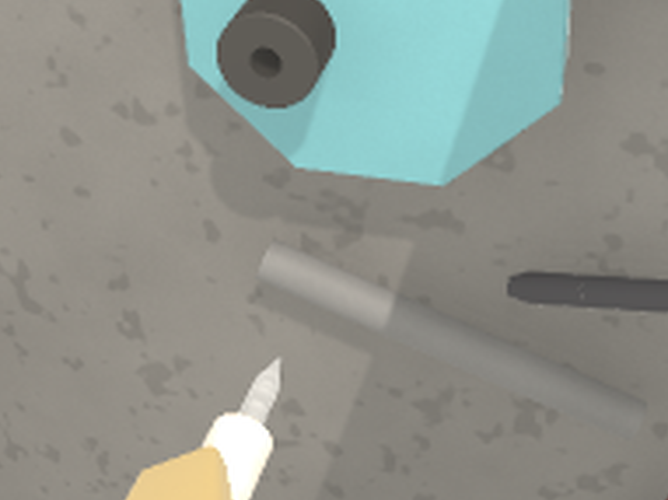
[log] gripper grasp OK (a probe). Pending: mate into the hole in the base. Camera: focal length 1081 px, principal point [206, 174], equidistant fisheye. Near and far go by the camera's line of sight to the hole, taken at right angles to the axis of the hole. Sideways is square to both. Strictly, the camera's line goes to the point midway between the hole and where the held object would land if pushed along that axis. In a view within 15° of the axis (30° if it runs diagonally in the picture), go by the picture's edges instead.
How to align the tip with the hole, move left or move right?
left
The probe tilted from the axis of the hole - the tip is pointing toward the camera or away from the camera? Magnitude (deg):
toward, 0.2°
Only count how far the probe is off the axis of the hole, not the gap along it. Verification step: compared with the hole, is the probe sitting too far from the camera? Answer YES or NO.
YES
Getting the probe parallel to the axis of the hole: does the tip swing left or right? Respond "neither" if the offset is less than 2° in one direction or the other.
neither
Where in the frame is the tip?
[278, 359]
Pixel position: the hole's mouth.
[265, 62]
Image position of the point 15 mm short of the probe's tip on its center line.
[244, 431]
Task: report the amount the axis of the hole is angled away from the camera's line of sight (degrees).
33.4°
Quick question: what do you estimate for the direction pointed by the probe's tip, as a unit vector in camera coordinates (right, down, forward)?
[0.36, -0.54, 0.76]
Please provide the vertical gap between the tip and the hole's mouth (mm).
26 mm
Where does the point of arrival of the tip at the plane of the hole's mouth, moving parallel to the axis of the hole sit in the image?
[326, 255]
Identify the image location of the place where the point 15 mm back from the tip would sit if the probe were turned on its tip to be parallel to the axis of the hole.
[245, 431]
